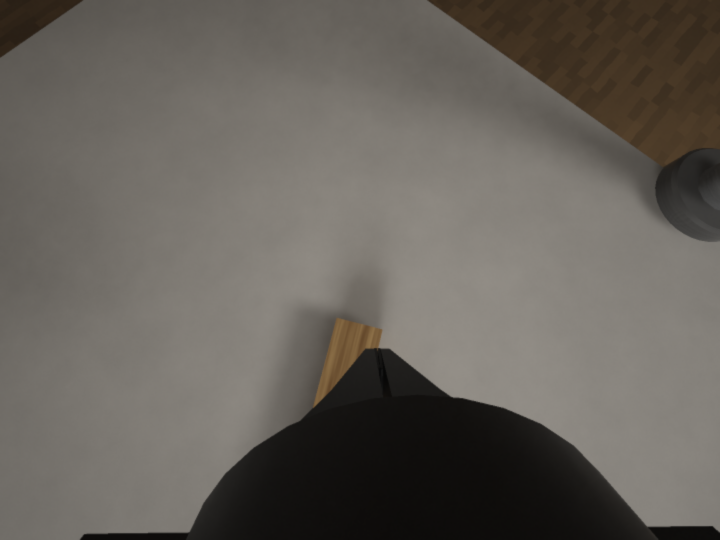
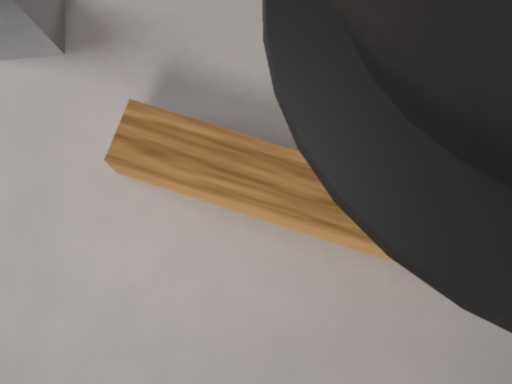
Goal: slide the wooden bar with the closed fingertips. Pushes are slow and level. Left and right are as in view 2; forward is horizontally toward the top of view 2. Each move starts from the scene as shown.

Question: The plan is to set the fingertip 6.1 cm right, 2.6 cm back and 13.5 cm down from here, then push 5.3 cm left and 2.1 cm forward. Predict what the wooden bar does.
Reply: It slides along with almost no turn.

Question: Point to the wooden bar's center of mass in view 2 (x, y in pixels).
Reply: (287, 189)

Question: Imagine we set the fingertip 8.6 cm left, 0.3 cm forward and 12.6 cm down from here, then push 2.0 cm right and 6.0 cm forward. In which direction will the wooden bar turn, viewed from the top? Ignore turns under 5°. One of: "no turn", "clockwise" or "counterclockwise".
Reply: clockwise

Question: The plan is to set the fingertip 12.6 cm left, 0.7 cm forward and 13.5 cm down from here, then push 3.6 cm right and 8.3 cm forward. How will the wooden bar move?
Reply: It slides, and turns clockwise by about 35° (seen from above).

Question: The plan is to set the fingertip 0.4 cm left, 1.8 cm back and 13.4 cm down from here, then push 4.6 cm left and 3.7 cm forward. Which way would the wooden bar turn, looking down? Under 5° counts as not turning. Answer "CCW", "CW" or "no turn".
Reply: CCW

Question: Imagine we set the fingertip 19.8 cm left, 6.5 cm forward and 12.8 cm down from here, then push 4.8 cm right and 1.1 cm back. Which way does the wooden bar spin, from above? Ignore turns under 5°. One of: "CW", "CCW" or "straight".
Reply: straight
